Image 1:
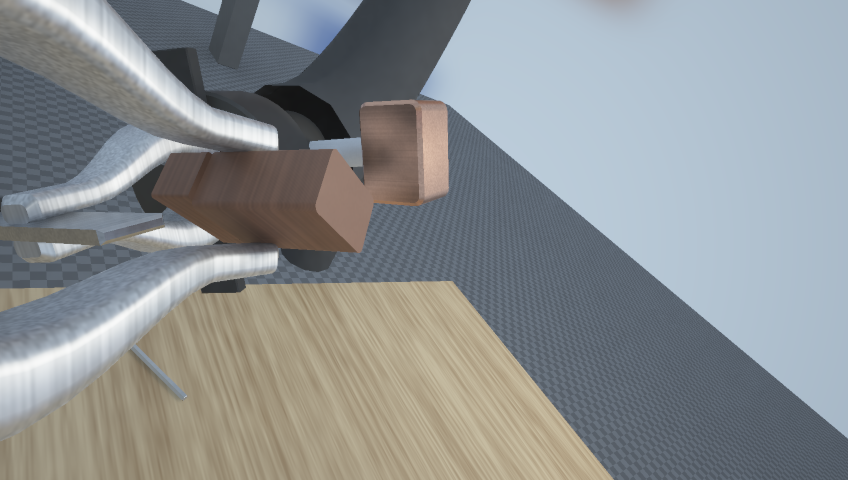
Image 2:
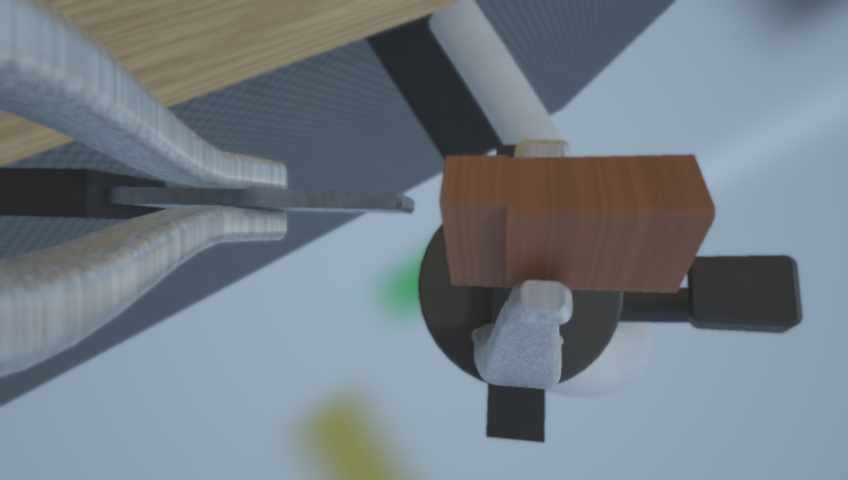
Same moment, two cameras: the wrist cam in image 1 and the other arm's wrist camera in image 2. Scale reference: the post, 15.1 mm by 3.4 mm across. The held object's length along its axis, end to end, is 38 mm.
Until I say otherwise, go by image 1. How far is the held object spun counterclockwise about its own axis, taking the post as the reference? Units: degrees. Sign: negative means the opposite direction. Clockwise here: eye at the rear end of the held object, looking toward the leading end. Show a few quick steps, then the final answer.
Across its leading end, its midline runs from [190, 222] to [208, 180]
Matched to the post, that would run from [203, 224] to [194, 177]
So it's rolled about 41° clockwise
So: -41
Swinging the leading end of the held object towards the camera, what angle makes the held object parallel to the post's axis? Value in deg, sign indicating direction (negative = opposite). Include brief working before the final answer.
If it were straight, the held object would be seen about 42° from end-on
It's seen about 44° from end-on
Its rear end leans 44 - 42 = 2° farther from the camera, so its leading end points closer to the camera
So: -2
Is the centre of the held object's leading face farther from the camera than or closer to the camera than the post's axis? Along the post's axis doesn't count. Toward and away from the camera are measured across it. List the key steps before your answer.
Image 1: leading end at [199, 200], post at [135, 228]
Image 2: leading end at [448, 224], post at [408, 203]
Let g be the gap along the axis, d the offset away from image 1's camera, and s the offset downward in image 1
s ≈ -6.3 mm
In image 1 it looks 11.9 mm out along the axis: 0.58 g + 0.81 d + 0.04 s = 11.9
In image 2 it looks 7.0 mm out along the axis: 0.98 g - 0.18 d + 0.06 s = 7.0
Solving: g = 9.1 mm, d = 8.5 mm
So: Farther
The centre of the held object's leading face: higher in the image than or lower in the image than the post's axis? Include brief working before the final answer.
Leading end at [199, 200], post at [135, 228]
Gap along the axis ≈ 9.1 mm
Pushed straight on, it lands at [170, 200]
Its miss has a component of 28.3 px up in the image
Scale that way ≈ 4.45 px/mm
Offset = 28.3 / 4.45 = 6.4 mm
So: Higher
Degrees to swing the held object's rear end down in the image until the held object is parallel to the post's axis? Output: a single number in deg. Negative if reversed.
-1
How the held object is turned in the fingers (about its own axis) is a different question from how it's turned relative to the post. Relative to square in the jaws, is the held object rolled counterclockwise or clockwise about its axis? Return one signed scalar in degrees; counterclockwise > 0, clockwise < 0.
-27
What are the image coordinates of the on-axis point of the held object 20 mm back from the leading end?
[272, 202]
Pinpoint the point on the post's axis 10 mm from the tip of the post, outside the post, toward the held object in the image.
[168, 229]
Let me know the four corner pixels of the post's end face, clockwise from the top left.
[103, 232], [162, 217], [163, 224], [105, 240]
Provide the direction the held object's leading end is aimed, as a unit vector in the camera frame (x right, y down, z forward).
[-0.94, -0.05, 0.33]
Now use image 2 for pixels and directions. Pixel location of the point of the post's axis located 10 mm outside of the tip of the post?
[458, 204]
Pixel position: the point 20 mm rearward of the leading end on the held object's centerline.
[567, 225]
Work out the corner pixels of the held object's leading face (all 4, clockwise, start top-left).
[445, 154], [456, 242], [451, 286], [438, 200]
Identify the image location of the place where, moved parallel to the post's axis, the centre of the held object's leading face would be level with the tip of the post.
[397, 223]
